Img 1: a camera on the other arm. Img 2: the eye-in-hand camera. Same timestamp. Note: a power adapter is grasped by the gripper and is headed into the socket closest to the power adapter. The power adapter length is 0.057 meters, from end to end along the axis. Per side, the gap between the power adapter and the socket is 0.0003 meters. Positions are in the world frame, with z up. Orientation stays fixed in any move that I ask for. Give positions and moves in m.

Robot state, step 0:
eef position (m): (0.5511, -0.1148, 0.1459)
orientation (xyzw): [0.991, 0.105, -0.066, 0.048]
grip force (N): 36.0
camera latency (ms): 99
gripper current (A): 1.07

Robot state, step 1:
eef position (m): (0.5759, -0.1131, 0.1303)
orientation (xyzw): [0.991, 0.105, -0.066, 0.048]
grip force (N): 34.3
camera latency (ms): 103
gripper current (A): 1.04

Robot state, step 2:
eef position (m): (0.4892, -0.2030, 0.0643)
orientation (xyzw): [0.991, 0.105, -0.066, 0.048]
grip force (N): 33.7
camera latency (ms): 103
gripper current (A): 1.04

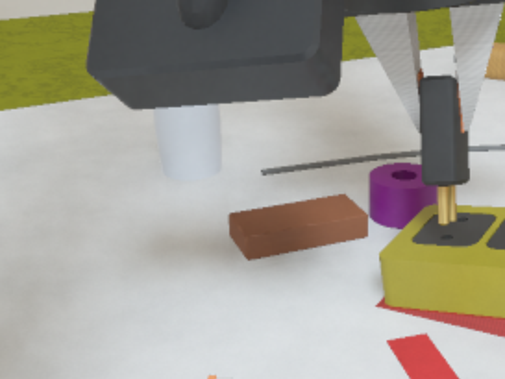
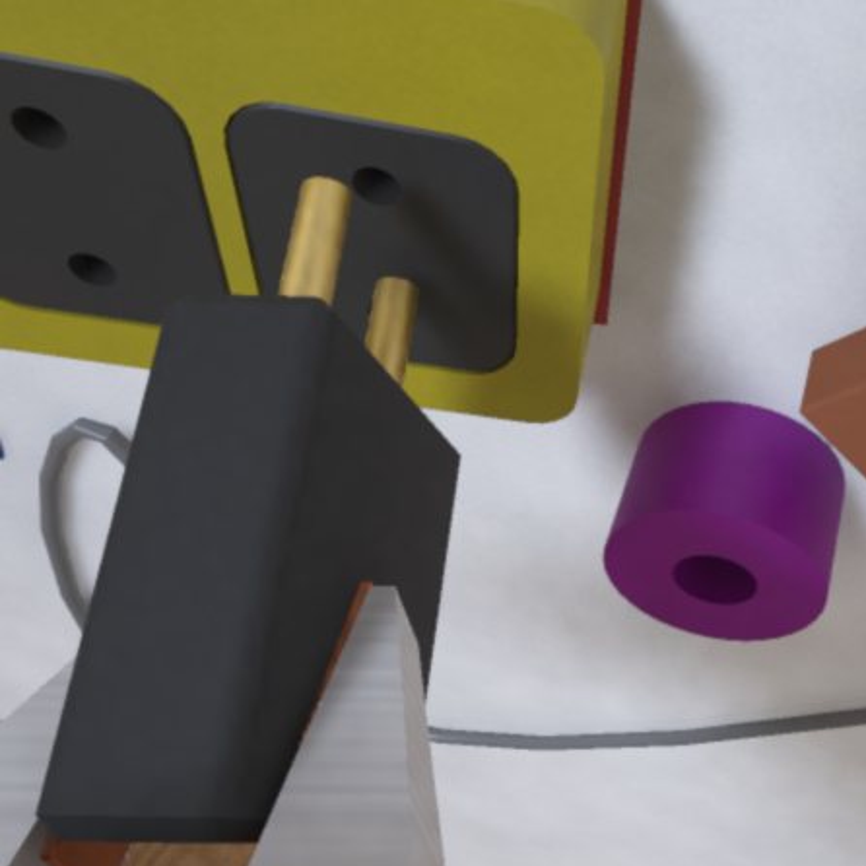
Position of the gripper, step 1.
(0.5759, -0.1131, 0.1303)
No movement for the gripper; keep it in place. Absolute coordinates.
(0.4892, -0.2030, 0.0643)
